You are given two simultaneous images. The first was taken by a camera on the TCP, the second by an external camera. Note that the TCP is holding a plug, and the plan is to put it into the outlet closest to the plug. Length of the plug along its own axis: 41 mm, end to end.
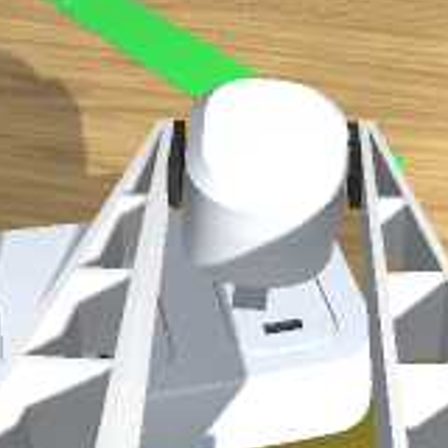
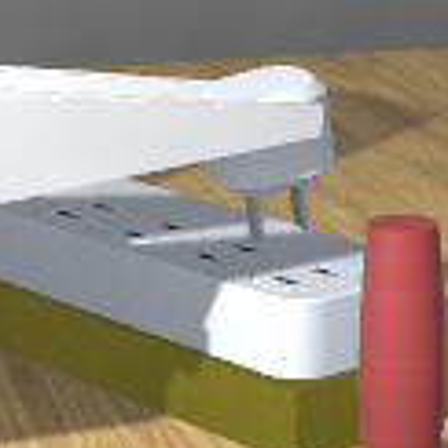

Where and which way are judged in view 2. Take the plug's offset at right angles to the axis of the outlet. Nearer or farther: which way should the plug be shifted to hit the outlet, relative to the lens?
Nearer

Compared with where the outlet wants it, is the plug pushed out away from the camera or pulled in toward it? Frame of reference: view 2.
Pushed out

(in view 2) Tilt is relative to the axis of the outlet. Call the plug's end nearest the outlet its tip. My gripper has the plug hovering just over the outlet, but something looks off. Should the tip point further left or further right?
Further left.

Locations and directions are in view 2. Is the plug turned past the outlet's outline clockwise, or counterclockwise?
clockwise

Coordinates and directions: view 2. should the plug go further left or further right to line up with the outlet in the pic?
further right

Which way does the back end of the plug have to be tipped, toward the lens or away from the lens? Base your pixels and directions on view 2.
Away from the lens
